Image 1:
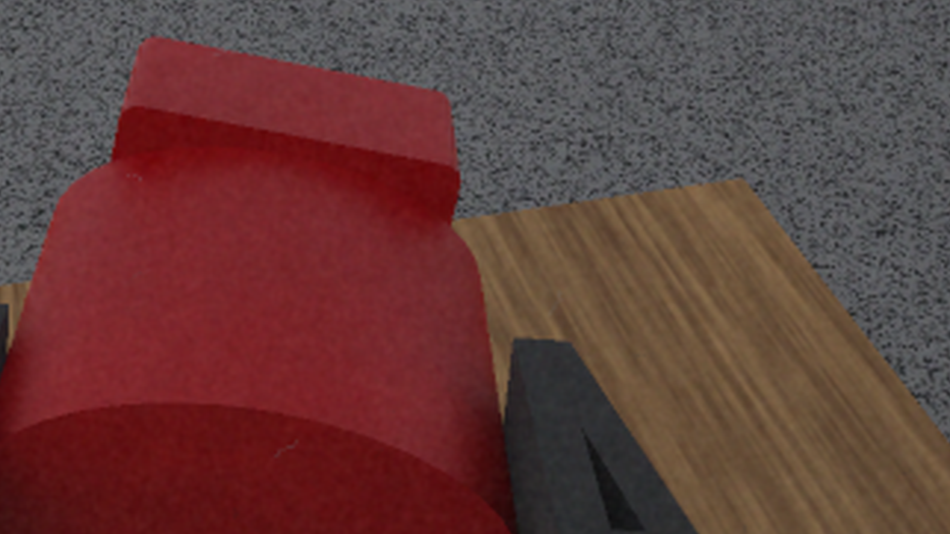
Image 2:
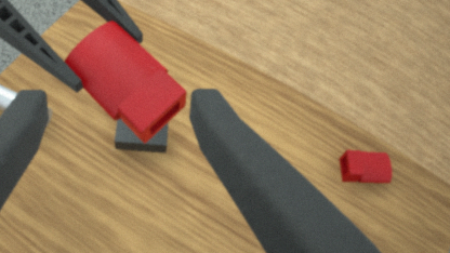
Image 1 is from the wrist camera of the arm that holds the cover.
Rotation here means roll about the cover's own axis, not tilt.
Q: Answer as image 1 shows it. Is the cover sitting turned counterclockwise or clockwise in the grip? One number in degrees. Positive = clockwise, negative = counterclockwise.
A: 7

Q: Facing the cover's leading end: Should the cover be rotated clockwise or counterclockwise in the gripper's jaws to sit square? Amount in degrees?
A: 7 deg clockwise

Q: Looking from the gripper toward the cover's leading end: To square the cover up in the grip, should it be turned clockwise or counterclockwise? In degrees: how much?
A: 7 deg counterclockwise
